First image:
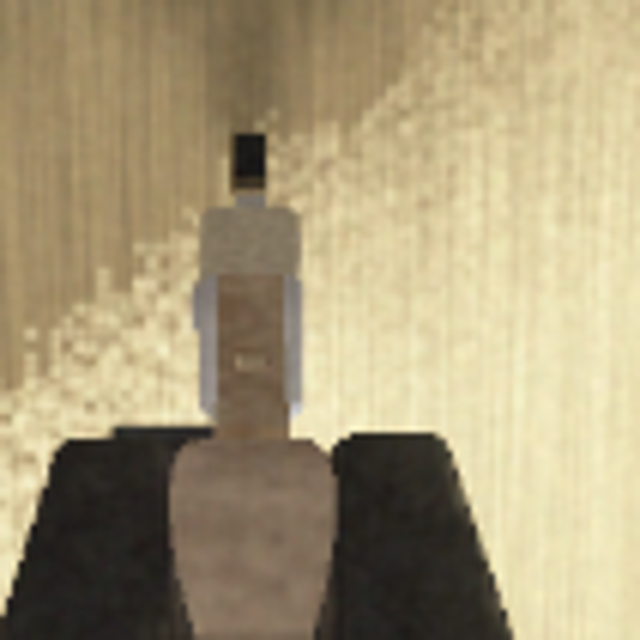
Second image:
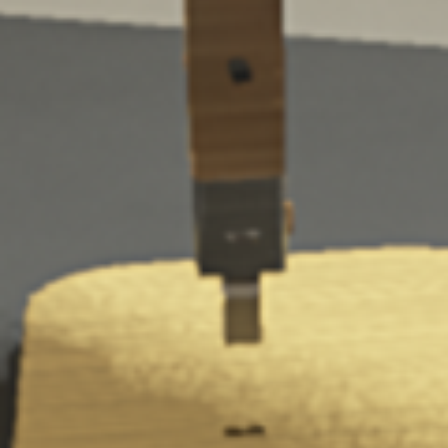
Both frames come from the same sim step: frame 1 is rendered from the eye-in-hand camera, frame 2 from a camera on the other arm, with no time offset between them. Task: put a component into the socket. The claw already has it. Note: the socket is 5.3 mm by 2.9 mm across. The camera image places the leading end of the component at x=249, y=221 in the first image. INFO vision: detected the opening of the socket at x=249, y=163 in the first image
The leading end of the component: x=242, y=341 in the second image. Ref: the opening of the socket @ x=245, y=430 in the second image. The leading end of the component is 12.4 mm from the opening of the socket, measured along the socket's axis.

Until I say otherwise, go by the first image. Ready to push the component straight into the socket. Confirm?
Yes. It's lined up and straight, so guide it straight in.
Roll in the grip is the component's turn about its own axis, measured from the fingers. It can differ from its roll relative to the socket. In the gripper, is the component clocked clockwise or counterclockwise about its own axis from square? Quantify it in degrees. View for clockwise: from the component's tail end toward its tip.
0°
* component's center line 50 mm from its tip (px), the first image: x=253, y=567
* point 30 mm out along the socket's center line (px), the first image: x=250, y=319
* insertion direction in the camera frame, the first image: [-0.02, -0.32, 0.95]
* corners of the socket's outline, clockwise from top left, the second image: x=223, y=427, x=263, y=424, x=266, y=433, x=225, y=436
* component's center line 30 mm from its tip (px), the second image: x=235, y=107
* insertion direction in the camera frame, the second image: [0.05, 0.91, 0.41]
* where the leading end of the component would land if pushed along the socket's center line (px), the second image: x=245, y=430
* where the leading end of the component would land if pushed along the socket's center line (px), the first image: x=249, y=163
